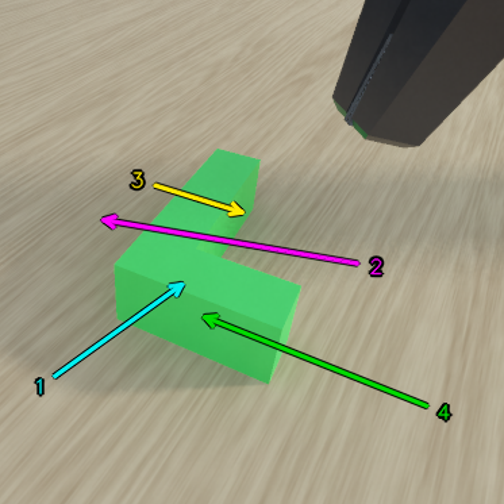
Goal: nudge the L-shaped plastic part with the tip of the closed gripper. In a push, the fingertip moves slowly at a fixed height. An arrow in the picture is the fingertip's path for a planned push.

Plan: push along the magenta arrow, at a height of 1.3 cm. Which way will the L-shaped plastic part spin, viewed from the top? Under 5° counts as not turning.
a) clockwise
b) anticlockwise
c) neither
b
